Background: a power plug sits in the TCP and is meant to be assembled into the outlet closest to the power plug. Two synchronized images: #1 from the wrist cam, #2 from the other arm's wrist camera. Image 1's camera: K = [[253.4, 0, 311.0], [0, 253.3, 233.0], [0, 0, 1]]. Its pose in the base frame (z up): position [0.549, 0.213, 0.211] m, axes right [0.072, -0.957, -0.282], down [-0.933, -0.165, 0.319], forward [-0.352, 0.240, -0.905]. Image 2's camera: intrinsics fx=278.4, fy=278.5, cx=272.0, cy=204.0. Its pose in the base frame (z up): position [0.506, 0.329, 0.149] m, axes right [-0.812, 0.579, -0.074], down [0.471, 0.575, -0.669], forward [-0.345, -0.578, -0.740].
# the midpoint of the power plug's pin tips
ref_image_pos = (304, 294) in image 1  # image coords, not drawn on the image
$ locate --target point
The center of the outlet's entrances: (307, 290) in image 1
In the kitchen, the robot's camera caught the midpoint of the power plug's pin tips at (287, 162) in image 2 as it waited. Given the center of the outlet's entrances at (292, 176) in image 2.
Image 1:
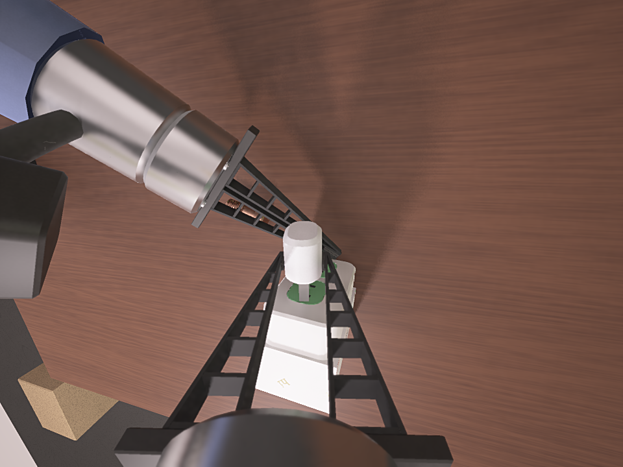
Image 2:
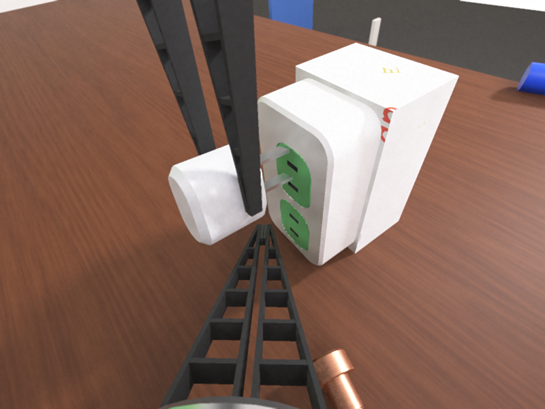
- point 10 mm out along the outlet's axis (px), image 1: (308, 278)
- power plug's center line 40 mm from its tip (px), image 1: (303, 242)
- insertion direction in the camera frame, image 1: [-0.07, 0.93, 0.35]
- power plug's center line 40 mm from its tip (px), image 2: (205, 200)
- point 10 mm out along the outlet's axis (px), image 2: (275, 186)
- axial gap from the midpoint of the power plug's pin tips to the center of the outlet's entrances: 2 mm
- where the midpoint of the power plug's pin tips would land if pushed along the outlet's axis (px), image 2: (291, 160)
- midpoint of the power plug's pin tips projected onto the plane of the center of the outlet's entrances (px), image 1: (304, 297)
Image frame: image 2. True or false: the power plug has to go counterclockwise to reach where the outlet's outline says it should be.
False.
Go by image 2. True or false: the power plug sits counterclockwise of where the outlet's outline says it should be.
True.
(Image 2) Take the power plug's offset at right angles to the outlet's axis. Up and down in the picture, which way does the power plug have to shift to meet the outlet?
Down
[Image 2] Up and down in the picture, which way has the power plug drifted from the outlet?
Up
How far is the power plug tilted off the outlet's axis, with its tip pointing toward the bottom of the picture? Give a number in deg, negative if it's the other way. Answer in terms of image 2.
2
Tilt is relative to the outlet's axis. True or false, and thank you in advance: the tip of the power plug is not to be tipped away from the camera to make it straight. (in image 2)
True
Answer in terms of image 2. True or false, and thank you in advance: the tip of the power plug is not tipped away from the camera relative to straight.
False
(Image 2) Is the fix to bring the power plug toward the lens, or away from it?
Away from the lens, 7 mm.
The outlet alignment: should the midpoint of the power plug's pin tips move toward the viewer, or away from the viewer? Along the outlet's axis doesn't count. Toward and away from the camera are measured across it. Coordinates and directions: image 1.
away
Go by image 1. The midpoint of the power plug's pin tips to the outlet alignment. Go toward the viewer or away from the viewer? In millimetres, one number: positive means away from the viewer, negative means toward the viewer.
9
